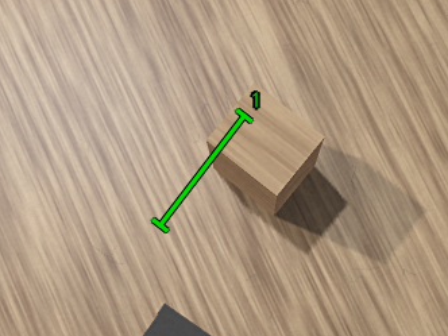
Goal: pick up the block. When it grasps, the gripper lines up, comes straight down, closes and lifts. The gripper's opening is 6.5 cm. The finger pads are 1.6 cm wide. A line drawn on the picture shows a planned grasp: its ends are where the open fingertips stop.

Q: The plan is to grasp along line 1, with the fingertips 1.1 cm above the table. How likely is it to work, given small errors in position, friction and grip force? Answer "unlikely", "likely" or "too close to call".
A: unlikely
